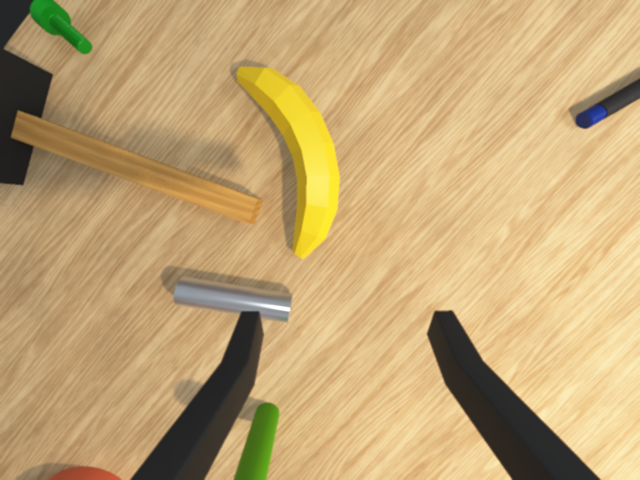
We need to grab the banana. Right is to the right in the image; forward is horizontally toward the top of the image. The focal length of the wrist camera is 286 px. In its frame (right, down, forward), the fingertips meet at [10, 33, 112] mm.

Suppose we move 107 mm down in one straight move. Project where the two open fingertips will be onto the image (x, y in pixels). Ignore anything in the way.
[290, 269] and [376, 269]

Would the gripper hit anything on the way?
No.
